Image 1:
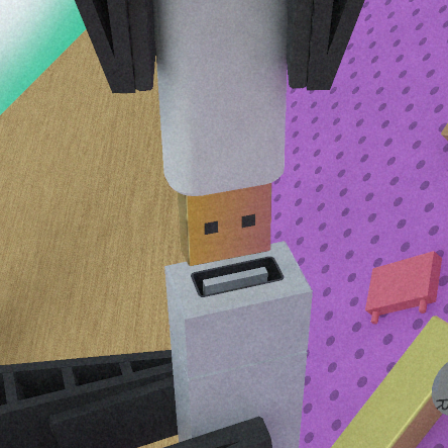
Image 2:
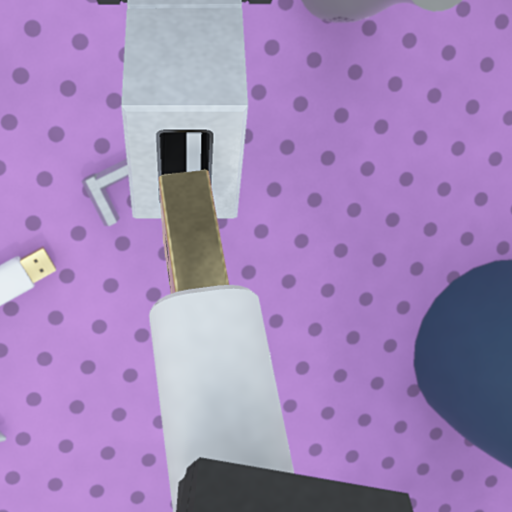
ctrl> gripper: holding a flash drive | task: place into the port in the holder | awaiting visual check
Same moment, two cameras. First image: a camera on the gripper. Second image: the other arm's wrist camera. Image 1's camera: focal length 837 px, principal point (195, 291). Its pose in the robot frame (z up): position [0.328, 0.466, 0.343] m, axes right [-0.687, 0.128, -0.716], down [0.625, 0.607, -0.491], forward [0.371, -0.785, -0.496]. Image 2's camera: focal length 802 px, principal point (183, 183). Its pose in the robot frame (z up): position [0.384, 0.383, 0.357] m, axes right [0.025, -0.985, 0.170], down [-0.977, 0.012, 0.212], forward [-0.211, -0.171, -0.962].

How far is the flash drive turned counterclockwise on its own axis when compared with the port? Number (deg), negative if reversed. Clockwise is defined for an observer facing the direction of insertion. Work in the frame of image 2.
1

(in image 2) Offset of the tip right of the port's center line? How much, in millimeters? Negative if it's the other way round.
-0.1

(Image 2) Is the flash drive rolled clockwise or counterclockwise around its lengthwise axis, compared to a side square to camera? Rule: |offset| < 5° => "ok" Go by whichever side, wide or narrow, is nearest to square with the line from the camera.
ok

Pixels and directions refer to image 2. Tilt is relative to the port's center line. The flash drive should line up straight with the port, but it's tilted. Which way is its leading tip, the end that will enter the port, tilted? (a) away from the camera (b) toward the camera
b

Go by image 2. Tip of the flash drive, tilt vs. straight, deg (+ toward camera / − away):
2°

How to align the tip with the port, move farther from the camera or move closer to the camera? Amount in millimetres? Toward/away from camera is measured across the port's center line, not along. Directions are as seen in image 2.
1.7 mm farther

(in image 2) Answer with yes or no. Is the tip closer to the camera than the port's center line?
Yes

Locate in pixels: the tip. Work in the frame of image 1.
(225, 251)

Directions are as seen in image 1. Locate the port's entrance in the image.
(237, 276)

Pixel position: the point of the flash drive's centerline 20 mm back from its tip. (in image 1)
(222, 118)

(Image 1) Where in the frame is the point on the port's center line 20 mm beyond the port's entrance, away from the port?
(237, 162)

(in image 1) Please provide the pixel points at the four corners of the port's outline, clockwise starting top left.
(192, 274), (271, 257), (282, 278), (201, 296)

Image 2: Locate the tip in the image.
(184, 205)

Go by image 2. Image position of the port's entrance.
(184, 169)

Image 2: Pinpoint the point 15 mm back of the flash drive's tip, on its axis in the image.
(208, 356)

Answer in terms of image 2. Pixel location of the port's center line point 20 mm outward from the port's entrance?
(185, 358)

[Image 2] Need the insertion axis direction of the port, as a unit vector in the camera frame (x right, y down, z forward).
[0.00, -0.82, 0.57]

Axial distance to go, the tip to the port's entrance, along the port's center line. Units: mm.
5.4 mm

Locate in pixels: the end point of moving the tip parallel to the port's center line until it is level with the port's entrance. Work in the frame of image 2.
(184, 159)

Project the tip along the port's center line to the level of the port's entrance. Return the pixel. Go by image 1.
(225, 279)
